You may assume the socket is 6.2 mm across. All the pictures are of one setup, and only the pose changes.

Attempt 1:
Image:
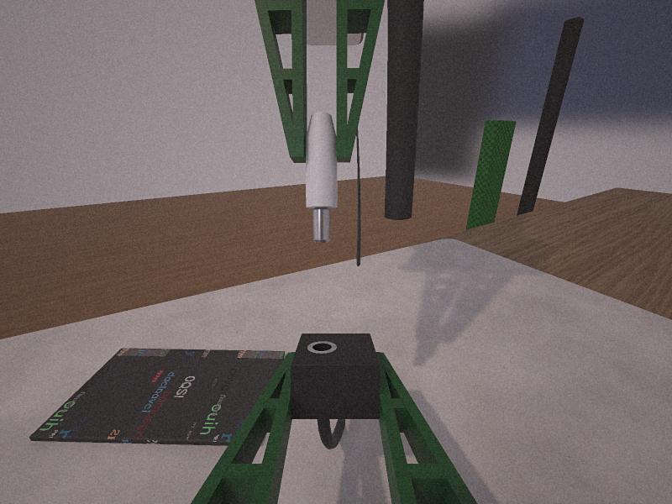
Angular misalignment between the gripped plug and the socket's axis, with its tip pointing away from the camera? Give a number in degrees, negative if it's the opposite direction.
0
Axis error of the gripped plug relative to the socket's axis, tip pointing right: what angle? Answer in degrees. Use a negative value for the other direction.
0
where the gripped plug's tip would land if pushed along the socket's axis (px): (322, 347)
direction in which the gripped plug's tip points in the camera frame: [0.00, 1.00, 0.06]

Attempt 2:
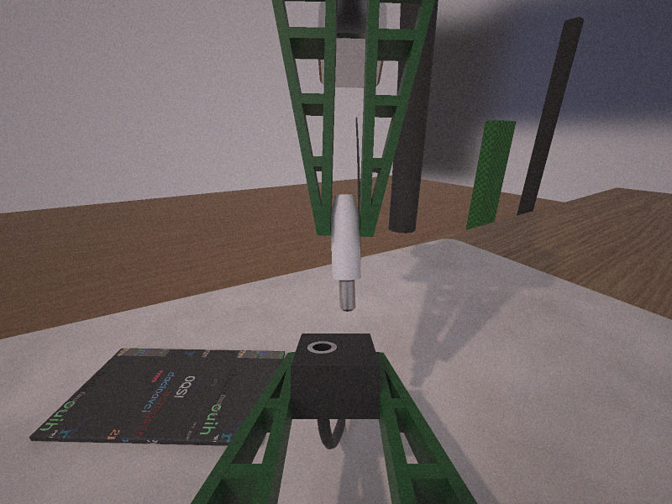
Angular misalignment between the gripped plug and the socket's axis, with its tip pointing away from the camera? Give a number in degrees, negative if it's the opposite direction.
-2
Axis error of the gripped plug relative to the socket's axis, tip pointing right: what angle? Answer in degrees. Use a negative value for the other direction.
+2
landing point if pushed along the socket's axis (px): (347, 340)
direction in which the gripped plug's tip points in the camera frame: [0.03, 1.00, 0.04]

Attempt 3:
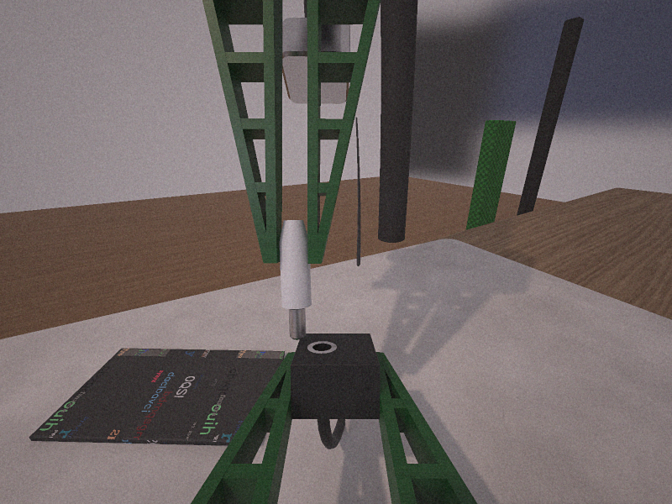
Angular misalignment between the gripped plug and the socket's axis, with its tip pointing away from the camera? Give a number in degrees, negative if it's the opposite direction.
-1
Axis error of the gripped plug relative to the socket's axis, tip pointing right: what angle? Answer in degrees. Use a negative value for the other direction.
+2
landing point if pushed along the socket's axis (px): (298, 344)
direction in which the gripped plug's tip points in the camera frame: [0.03, 1.00, 0.06]

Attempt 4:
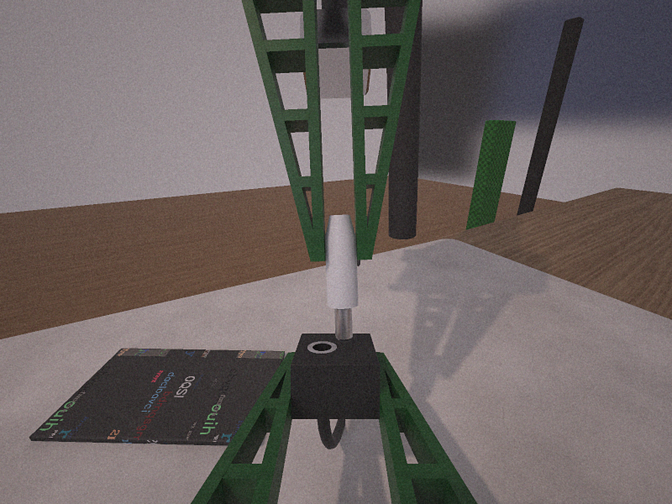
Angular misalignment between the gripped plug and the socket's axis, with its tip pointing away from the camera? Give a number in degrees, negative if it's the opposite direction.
0
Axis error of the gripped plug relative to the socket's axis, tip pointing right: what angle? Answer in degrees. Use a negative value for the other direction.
+2
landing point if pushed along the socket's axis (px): (344, 349)
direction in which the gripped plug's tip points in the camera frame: [0.04, 1.00, 0.06]

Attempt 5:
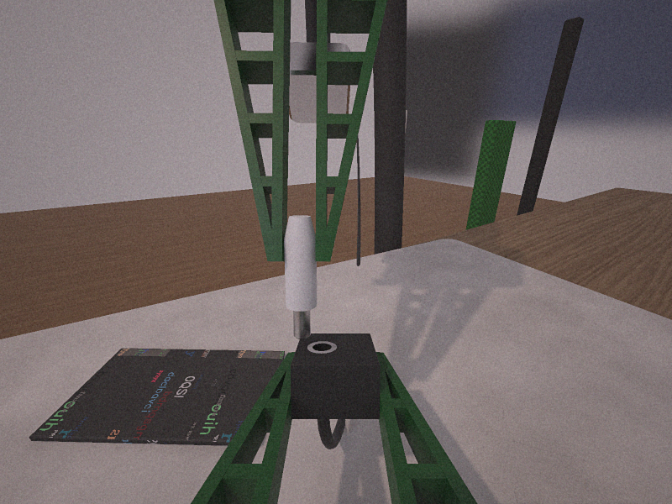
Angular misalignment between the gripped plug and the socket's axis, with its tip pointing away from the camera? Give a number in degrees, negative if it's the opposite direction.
+8
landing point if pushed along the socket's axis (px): (302, 347)
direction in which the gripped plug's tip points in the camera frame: [-0.01, 0.98, 0.20]

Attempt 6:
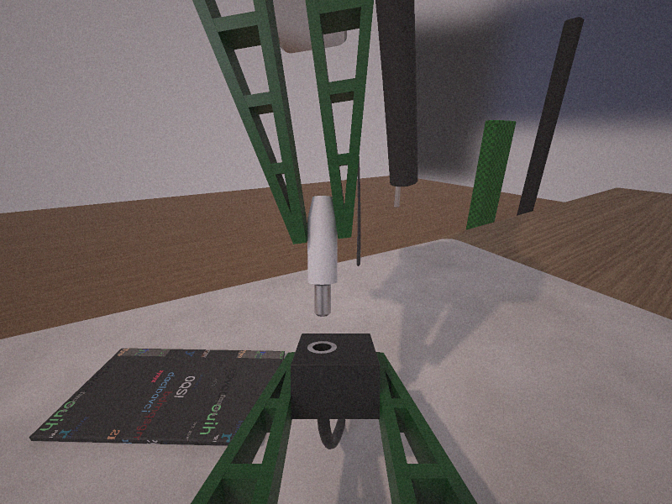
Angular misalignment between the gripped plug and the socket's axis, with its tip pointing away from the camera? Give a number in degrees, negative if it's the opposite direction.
-1
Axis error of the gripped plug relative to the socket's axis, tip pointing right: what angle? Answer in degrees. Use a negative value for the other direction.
0
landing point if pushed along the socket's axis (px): (322, 343)
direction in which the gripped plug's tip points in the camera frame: [0.00, 1.00, 0.04]

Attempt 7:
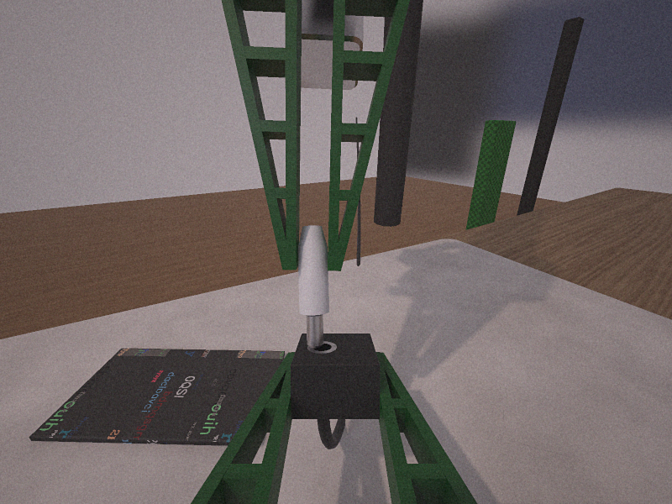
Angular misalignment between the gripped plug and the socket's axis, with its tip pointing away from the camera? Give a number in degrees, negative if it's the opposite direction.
-5
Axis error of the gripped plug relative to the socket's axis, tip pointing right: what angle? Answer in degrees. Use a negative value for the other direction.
+1
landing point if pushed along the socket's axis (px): (315, 347)
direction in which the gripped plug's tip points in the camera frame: [0.03, 1.00, -0.03]
